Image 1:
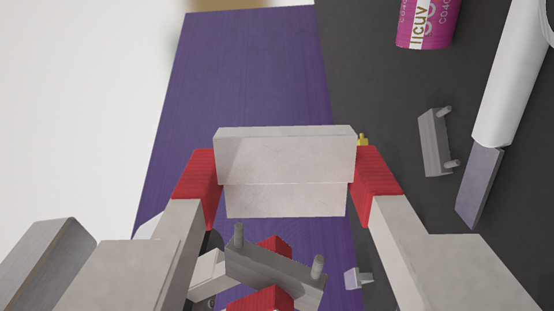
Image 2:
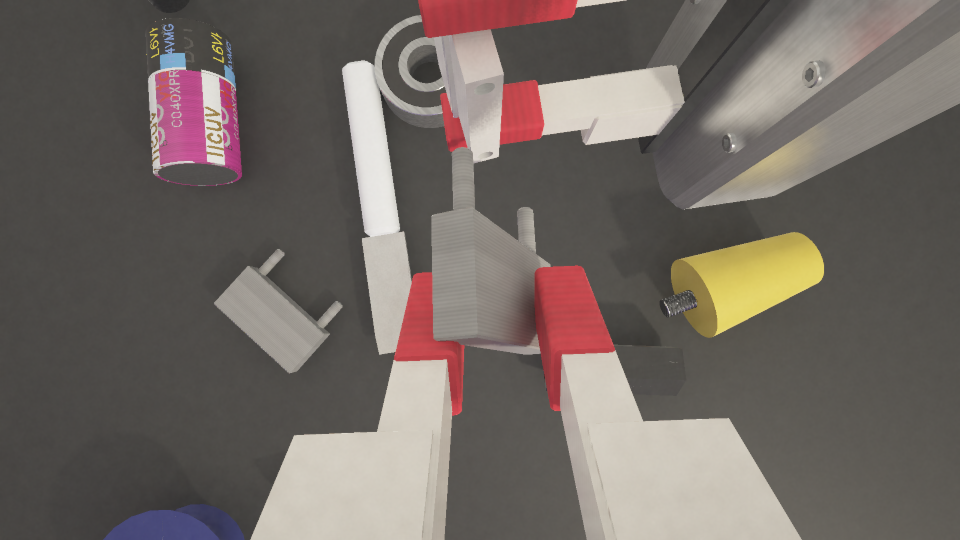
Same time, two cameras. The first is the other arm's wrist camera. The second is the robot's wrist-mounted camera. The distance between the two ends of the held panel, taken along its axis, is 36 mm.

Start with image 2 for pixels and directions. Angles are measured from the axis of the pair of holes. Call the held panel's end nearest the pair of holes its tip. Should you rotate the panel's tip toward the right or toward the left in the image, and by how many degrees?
Toward the left, 12°
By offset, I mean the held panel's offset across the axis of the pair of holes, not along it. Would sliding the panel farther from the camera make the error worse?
No
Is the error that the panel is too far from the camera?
No
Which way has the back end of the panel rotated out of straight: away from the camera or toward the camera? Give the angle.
Toward the camera, 7°
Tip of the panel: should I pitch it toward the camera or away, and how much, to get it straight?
Toward, 7°
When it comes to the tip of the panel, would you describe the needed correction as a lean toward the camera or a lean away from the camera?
Toward
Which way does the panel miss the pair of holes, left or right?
left
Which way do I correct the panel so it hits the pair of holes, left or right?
right
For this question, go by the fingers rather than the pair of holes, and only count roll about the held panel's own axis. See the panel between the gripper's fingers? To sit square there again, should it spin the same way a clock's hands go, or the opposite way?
It should spin the same way as a clock's hands, by 23°.
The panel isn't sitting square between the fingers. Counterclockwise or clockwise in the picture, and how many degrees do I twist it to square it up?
Clockwise, 23°
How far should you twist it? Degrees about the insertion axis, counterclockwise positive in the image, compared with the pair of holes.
-23
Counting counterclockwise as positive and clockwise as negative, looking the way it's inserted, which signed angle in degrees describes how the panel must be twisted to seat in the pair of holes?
-23°
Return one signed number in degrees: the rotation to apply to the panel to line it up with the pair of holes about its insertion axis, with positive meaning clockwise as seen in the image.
23
